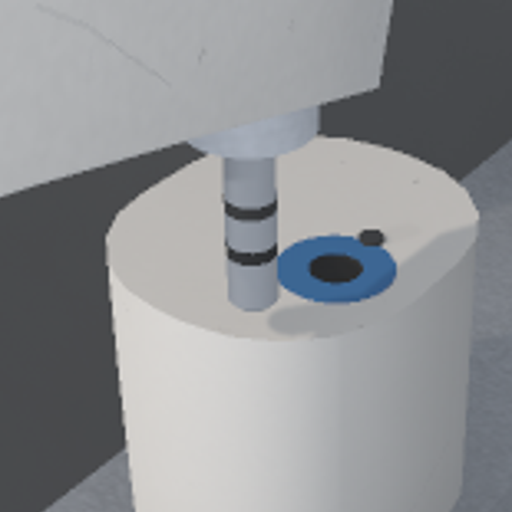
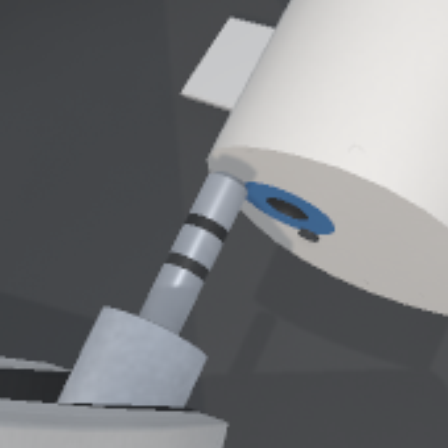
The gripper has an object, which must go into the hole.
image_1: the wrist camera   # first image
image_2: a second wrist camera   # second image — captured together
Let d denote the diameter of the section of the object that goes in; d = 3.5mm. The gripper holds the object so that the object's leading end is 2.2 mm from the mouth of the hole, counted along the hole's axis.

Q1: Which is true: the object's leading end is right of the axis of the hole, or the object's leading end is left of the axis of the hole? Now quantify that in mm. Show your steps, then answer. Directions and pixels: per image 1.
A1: Tip at [253, 302], hole at [335, 268]
Gap along the axis ≈ 2.2 mm
Pushed straight in, it lands at [254, 327]
Its miss has a component of 82.1 px left
Scale that way ≈ 13.87 px/mm
Offset = 82.1 / 13.87 = 5.9 mm
Answer: Left, 5.9 mm

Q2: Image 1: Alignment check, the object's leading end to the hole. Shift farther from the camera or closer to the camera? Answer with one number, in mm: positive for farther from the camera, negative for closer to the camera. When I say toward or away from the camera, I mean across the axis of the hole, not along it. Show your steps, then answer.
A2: Image 1: tip at [253, 302], hole at [335, 268]
Image 2: tip at [230, 178], hole at [287, 208]
Let g be the gap along the axis, d the offset away from image 1's camera, and s the offset to the right in image 1
s ≈ -5.9 mm
In image 1 it looks -2.4 mm out along the axis: 0.83 g + 0.56 d + 0.02 s = -2.4
In image 2 it looks -5.2 mm across the axis (right is positive): 0.95 d - 0.32 s = -5.2
Solving: g = 2.3 mm, d = -7.5 mm
Answer: 7.5
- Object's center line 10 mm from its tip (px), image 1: [249, 178]
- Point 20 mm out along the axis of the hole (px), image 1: [338, 24]
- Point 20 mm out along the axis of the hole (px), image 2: [189, 414]
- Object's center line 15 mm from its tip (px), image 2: [149, 345]
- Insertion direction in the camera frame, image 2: [0.41, -0.90, 0.14]
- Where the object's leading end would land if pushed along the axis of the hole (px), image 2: [242, 156]
